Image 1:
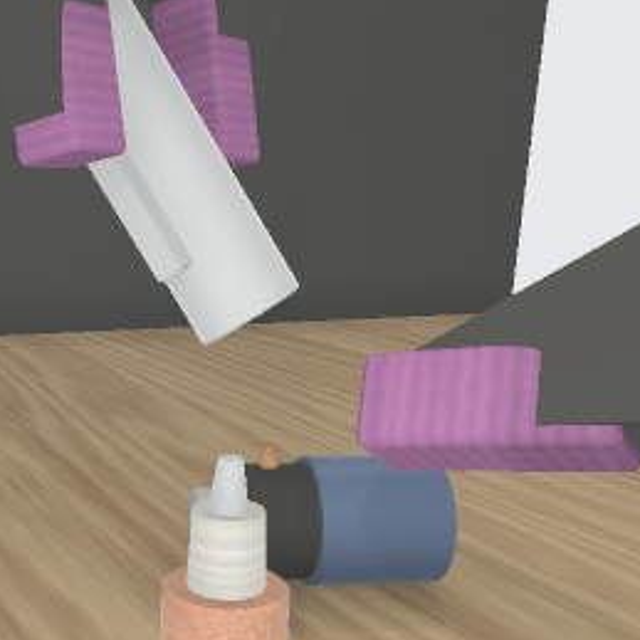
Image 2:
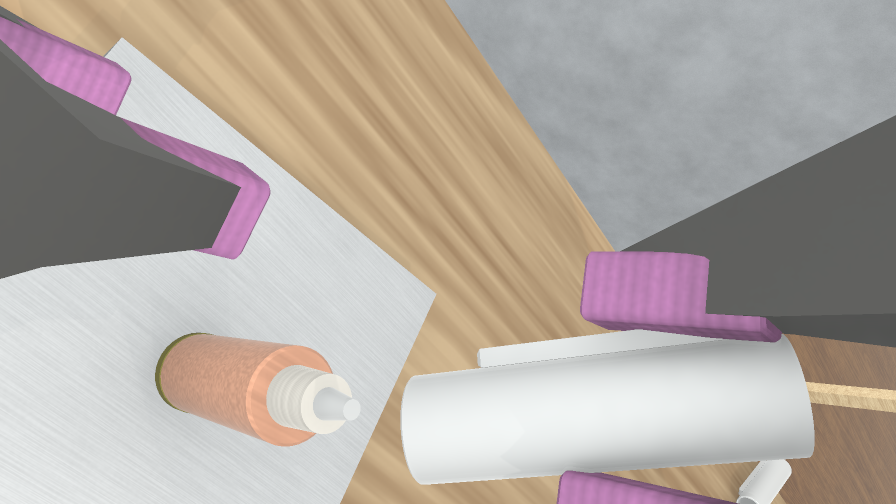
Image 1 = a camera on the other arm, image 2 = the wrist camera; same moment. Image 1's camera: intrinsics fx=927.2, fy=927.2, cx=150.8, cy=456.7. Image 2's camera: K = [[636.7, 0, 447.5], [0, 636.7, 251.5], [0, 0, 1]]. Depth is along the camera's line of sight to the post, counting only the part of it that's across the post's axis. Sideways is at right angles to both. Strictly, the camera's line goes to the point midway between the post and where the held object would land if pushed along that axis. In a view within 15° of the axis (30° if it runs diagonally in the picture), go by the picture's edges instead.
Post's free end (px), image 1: (230,457)
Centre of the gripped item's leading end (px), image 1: (251,316)
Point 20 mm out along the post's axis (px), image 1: (237,306)
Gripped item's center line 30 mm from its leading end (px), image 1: (126,106)
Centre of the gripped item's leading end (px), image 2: (418,429)
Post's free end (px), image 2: (352,409)
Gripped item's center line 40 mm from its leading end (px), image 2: (738,399)
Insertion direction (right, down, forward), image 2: [-0.67, 0.05, 0.74]
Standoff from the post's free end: 18.9 mm
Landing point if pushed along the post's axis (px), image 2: (340,409)
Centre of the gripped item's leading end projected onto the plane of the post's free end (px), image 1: (245,460)

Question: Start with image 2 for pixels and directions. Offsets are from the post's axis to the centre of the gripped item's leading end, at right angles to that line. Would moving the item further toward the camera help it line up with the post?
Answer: No

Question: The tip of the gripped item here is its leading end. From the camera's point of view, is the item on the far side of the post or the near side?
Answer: The near side

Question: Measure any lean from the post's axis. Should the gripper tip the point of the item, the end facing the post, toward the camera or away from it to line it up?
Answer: Away from it

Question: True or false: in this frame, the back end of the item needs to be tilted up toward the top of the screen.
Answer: False
